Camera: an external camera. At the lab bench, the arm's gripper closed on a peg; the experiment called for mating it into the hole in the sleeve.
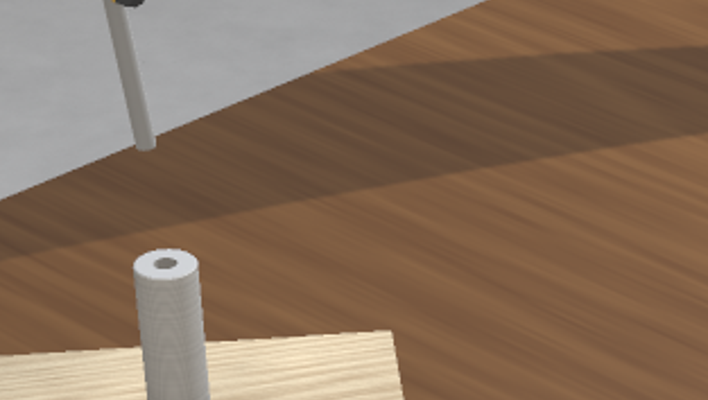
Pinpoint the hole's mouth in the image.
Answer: (165, 263)
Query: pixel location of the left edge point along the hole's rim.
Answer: (152, 264)
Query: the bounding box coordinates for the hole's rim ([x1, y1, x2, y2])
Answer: [153, 257, 177, 269]
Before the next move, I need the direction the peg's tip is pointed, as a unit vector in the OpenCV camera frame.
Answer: [0.06, 0.79, 0.61]
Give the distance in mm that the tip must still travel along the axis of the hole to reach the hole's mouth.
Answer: 30.8 mm
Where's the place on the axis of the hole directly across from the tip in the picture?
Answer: (153, 149)
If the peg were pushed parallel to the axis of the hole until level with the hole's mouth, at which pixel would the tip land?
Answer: (157, 260)
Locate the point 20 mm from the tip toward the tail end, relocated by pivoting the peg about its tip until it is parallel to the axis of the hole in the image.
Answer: (138, 67)
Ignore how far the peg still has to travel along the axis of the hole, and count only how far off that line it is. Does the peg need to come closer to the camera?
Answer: Yes.
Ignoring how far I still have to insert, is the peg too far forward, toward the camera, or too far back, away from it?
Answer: It's too far back.
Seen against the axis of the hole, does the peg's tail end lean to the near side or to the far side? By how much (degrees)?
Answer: 2° to the near side
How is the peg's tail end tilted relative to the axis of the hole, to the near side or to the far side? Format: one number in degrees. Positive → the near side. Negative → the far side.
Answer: 2
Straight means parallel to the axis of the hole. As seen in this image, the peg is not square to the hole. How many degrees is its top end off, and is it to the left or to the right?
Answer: 6 degrees, to the left
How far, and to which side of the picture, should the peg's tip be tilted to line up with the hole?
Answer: 6° to the left
